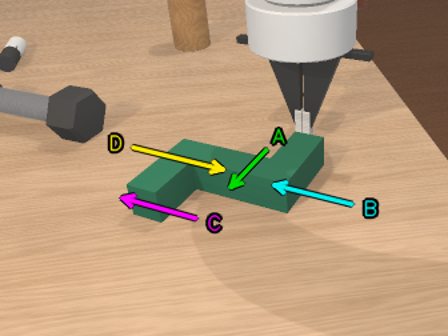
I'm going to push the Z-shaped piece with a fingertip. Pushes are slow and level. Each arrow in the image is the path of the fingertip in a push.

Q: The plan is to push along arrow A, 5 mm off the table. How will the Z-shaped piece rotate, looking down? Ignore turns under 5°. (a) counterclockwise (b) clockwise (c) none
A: c
